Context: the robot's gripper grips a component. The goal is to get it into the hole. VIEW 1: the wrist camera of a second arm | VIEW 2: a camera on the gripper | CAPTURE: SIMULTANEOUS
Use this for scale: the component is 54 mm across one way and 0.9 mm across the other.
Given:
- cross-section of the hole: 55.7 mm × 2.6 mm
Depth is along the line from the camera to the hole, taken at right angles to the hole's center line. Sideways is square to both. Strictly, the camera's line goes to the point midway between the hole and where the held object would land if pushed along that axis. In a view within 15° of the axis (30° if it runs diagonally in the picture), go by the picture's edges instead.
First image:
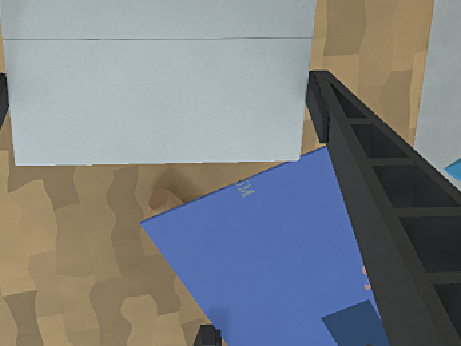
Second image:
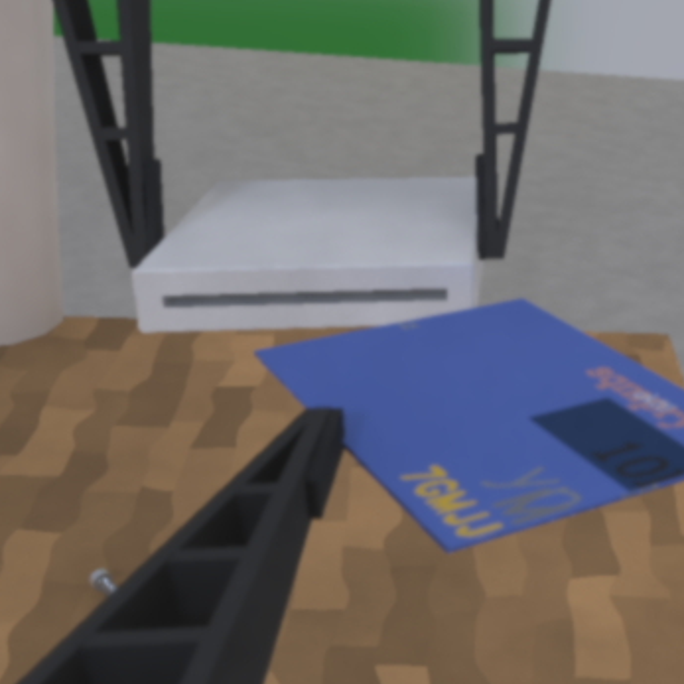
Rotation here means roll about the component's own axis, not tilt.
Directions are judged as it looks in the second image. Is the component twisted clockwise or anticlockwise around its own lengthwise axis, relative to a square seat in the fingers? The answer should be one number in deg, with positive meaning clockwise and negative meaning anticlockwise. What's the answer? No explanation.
-1

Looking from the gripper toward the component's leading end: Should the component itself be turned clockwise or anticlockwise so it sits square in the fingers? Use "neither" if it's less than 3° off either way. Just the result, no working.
neither

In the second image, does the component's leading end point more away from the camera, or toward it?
Away
